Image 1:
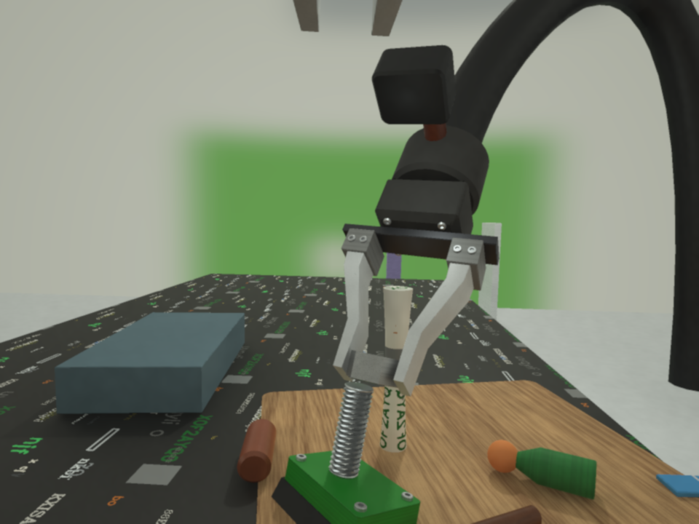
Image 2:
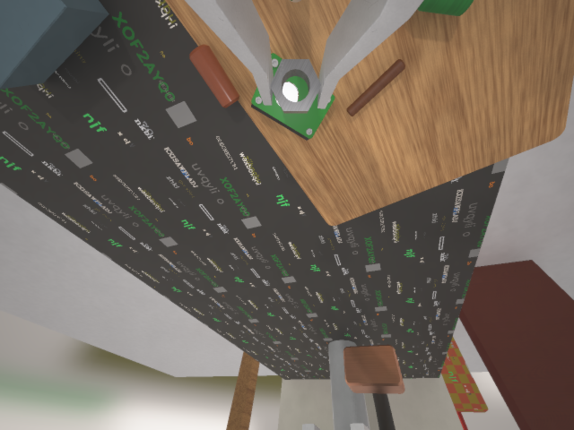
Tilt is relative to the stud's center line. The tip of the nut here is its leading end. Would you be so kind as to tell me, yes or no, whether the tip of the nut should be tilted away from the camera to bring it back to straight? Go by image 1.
Yes
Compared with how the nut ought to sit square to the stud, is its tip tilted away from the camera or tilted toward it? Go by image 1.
Toward it
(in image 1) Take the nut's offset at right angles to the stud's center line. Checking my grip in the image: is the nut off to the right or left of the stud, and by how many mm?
Right, 6 mm
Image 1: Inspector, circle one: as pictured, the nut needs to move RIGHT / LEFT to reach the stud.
Left
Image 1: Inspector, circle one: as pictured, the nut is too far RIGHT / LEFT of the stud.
Right
